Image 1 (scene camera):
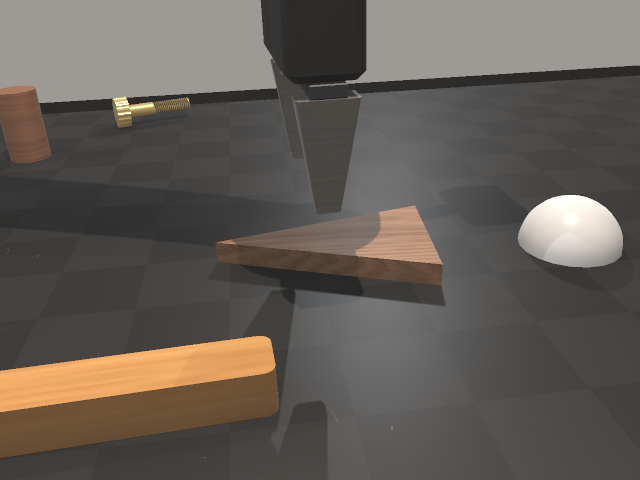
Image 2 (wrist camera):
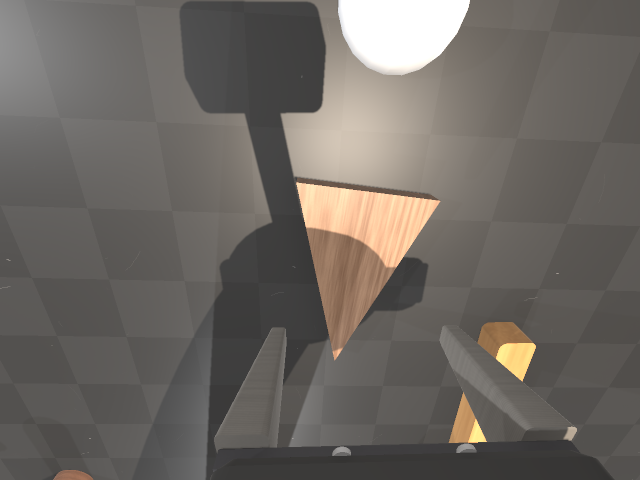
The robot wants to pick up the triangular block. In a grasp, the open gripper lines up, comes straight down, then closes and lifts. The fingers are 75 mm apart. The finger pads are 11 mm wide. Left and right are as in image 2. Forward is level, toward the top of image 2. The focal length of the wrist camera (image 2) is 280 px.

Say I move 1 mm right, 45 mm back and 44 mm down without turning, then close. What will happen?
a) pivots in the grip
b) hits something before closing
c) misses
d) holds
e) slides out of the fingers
d

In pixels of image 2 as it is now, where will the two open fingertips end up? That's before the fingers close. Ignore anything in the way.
(296, 340) and (404, 338)
